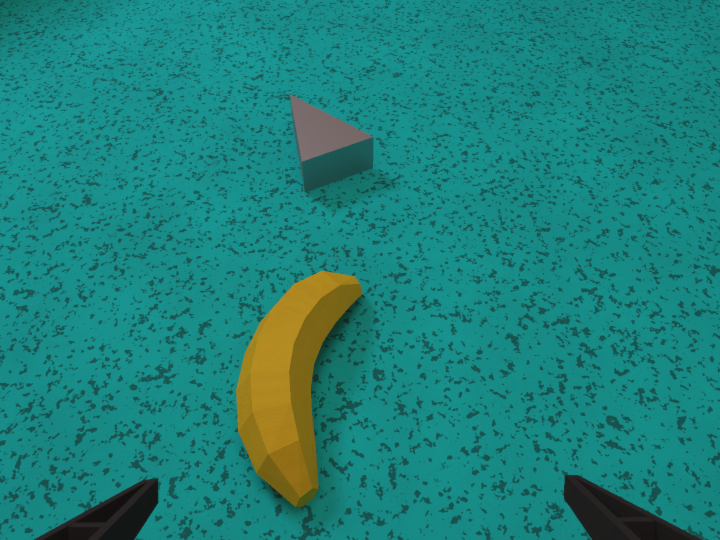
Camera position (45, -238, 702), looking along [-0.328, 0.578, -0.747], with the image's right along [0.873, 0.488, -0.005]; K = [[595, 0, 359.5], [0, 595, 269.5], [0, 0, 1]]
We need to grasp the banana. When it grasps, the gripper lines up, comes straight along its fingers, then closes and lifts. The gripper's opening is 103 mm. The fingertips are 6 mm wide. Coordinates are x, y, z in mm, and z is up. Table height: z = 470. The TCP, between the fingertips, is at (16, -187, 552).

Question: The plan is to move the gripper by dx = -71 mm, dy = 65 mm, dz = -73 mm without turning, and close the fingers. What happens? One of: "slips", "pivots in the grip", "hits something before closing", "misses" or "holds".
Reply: holds

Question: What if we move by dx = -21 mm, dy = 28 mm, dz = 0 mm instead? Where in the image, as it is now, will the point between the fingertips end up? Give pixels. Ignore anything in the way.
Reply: (343, 370)

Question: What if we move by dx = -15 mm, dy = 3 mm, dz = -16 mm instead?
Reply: (320, 475)

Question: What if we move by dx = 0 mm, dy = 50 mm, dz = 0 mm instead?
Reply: (441, 345)

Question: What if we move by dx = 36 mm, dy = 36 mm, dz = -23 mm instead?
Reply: (525, 473)

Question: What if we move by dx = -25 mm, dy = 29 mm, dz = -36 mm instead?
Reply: (339, 419)

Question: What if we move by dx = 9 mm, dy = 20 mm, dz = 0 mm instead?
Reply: (426, 440)
